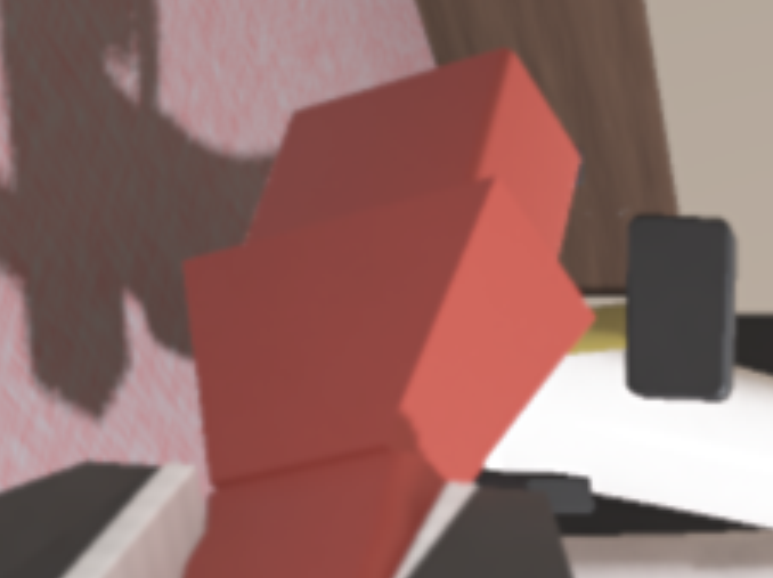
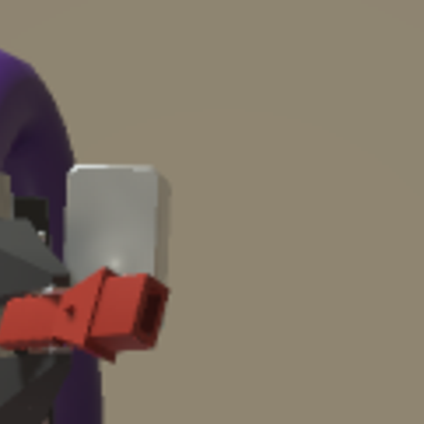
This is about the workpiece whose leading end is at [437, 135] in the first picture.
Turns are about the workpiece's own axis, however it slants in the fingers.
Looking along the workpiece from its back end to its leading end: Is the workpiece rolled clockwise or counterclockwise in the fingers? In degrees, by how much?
Counterclockwise, 22.7 deg
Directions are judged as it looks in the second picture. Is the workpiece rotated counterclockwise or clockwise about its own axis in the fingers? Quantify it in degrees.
Clockwise, 22.7 deg
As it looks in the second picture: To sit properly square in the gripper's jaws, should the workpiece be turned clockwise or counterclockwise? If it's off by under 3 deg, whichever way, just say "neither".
Counterclockwise
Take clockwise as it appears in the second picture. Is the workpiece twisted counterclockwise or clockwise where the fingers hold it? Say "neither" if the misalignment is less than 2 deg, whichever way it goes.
Clockwise
